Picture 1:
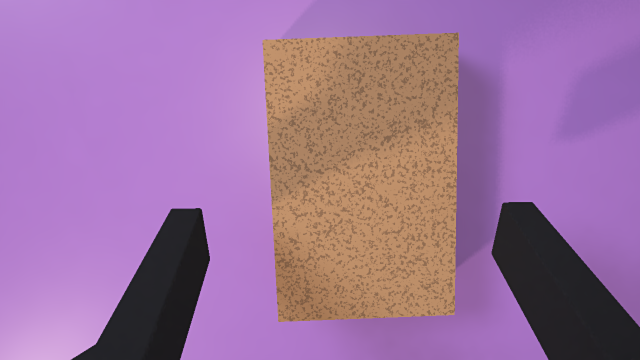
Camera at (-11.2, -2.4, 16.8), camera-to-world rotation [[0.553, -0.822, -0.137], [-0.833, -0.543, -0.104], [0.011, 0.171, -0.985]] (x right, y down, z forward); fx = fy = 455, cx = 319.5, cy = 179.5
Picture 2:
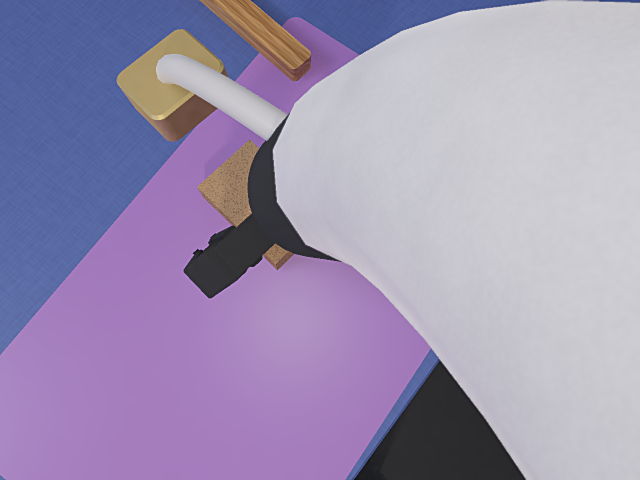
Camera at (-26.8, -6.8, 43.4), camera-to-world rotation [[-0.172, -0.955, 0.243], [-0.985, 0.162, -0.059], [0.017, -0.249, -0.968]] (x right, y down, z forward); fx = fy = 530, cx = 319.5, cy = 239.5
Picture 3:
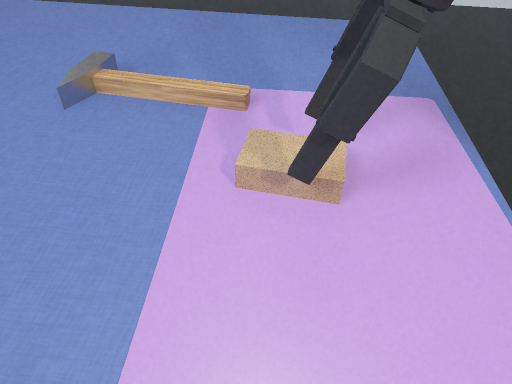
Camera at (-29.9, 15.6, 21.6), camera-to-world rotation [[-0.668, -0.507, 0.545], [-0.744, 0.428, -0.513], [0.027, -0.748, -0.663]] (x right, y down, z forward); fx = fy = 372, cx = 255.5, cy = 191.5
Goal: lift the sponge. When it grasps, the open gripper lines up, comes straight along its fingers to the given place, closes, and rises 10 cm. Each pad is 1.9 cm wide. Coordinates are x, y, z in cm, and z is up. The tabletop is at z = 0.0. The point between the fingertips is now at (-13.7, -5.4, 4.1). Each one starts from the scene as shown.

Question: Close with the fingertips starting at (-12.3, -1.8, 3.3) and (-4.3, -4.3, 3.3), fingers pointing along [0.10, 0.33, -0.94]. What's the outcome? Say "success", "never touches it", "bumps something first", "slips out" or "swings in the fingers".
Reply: never touches it

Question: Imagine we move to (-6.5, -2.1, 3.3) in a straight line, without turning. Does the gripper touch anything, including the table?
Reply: No.

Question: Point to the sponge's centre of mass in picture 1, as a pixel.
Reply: (359, 178)

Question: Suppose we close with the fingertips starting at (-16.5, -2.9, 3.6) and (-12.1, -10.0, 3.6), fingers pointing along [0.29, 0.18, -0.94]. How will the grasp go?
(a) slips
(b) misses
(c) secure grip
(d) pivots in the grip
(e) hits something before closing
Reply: b

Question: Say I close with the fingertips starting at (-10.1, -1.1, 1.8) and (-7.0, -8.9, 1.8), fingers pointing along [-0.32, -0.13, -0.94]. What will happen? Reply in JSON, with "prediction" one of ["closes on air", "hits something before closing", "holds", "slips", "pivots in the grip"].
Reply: {"prediction": "hits something before closing"}

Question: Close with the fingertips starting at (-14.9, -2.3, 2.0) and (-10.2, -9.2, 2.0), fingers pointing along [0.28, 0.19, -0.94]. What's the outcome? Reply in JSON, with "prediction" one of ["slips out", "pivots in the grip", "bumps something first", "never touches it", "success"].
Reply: {"prediction": "success"}

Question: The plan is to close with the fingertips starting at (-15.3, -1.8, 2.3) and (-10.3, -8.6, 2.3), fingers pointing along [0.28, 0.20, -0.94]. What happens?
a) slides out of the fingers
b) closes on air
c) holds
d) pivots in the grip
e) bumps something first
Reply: c

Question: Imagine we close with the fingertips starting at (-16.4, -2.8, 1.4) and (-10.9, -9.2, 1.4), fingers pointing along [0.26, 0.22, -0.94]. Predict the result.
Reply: It's held firmly, and lifts cleanly.

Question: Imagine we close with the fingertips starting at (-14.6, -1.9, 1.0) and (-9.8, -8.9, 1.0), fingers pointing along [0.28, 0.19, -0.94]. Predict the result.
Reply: It's held firmly, and lifts cleanly.
